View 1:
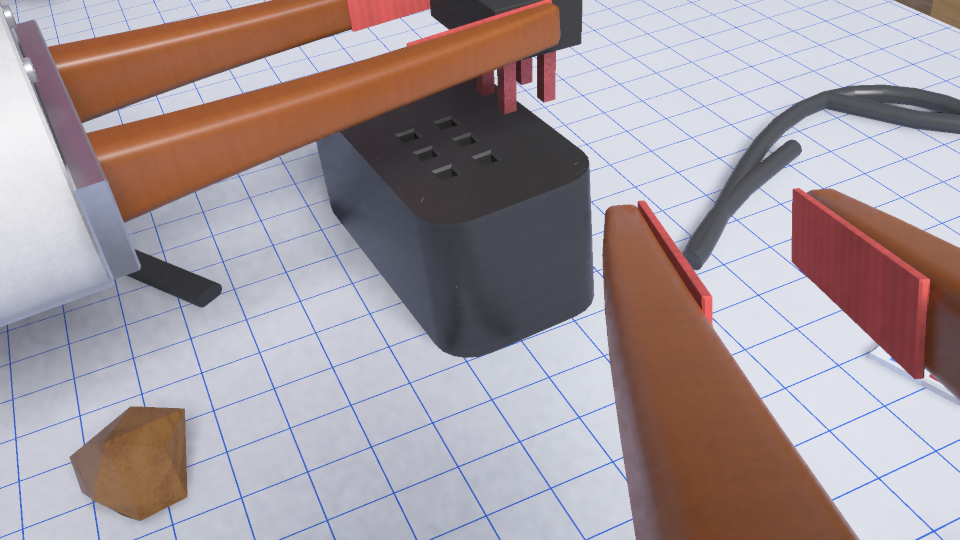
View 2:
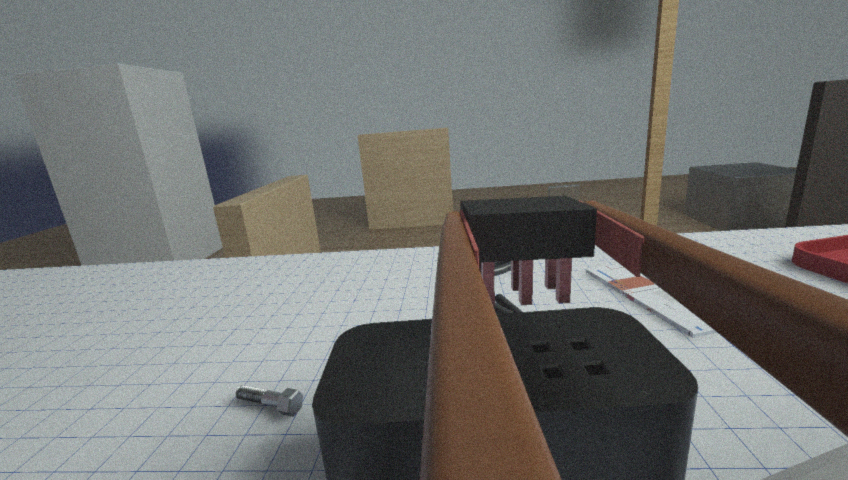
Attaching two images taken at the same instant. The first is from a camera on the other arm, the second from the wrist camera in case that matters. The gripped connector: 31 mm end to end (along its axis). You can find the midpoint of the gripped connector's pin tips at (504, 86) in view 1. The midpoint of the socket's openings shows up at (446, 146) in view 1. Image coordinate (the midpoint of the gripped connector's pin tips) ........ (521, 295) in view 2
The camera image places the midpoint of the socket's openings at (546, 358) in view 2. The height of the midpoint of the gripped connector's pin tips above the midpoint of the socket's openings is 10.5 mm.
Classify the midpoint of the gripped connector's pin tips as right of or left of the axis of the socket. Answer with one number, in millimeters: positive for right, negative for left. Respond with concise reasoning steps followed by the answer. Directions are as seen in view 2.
Leading end at (521, 295), socket at (546, 358)
Gap along the axis ≈ 10.5 mm
Pushed straight in, it lands at (521, 323)
Its miss has a component of 24.7 px left
Scale that way ≈ 3.24 px/mm
Offset = 24.7 / 3.24 = 7.6 mm
Answer: -7.6

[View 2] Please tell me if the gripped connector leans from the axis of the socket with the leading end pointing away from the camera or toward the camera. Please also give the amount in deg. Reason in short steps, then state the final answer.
If it were straight, the gripped connector would be seen about 64° from end-on
It's seen about 67° from end-on
Its top leans 67 - 64 = 3° away from the camera, so its leading end points toward the camera
Answer: 3° toward

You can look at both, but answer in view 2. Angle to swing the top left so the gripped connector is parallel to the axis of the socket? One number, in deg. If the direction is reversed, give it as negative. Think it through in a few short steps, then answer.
Leading end at (521, 295)
30 mm back along its center line: (522, 208)
If it were straight, that would be at (520, 209)
The difference has a component of 1.6 px right
At about 3.25 px/mm, that's 1.6 / 3.25 = 0.5 mm
Its top leans asin(0.5 / 30) = 1° that way, so its leading end points left
Answer: 1

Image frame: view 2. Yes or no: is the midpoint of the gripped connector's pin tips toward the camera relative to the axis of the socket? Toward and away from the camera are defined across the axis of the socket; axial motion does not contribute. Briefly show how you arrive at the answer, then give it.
View 2: leading end at (521, 295), socket at (546, 358)
View 1: leading end at (504, 86), socket at (446, 146)
Let g be the gap along the axis, d the offset away from view 2's camera, and s the offset to the right in view 2
s ≈ -7.6 mm
In view 2 it looks 19.4 mm out along the axis: 0.83 g + 0.56 d + 0.02 s = 19.4
In view 1 it looks 18.1 mm across the axis (right is positive): 0.99 d + 0.13 s = 18.1
Solving: g = 10.5 mm, d = 19.3 mm
Answer: no
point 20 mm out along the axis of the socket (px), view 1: (437, 80)
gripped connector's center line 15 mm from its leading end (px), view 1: (503, 35)
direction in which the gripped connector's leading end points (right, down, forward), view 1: [0.03, 0.79, 0.61]
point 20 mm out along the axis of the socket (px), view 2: (546, 296)
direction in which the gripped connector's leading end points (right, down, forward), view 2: [0.05, 0.97, 0.24]
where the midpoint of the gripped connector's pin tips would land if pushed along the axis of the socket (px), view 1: (508, 120)

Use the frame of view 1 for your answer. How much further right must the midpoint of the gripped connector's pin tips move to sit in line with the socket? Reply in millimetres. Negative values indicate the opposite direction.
-17.7

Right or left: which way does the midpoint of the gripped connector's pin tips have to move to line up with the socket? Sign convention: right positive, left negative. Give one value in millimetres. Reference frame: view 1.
-17.7
